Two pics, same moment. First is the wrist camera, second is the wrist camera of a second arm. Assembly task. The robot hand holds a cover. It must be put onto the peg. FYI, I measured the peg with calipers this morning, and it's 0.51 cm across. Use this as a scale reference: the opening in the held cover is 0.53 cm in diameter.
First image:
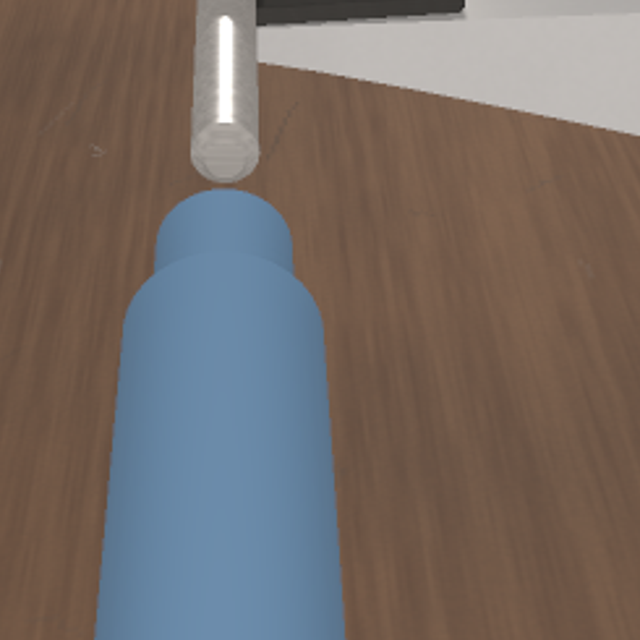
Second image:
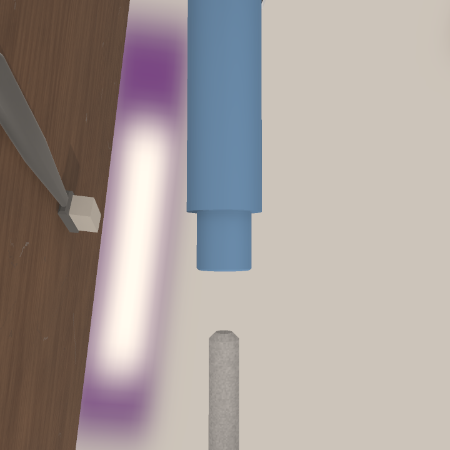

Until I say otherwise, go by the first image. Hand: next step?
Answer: It's lined up and straight, so guide it straight on.
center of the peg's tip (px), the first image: (224, 161)
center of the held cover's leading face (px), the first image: (224, 245)
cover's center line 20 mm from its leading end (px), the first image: (222, 450)
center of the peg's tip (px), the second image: (223, 331)
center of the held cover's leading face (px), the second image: (224, 269)
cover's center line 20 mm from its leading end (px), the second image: (224, 152)
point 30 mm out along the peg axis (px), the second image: (224, 155)
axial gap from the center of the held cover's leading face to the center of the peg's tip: 10.5 mm
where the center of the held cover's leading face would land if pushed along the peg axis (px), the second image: (223, 331)
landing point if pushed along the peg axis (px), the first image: (224, 161)
